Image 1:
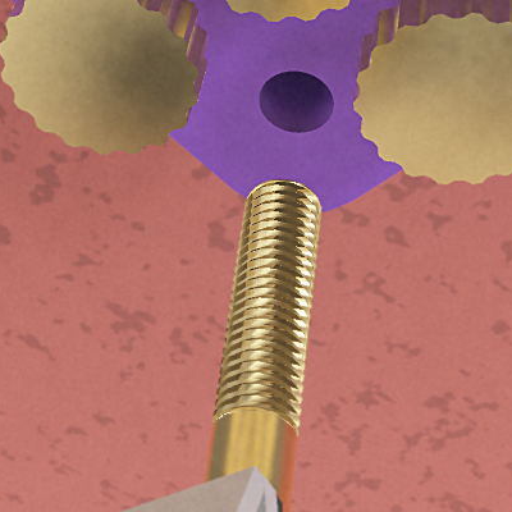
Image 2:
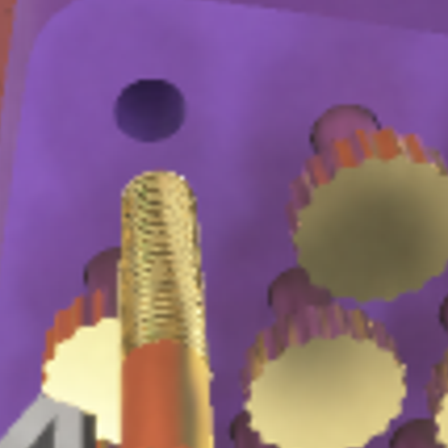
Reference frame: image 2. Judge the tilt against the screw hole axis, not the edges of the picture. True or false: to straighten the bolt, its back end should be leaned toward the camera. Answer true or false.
false
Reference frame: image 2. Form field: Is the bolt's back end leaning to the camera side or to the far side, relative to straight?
The back end leans 2° to the camera side.
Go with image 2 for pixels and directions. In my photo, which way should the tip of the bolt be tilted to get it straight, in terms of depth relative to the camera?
Toward the camera
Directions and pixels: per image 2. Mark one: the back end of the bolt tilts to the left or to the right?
left
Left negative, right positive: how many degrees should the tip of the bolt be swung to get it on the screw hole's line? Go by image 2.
-3°
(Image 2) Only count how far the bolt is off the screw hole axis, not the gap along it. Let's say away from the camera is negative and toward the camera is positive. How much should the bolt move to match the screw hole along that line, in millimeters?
+0.7 mm
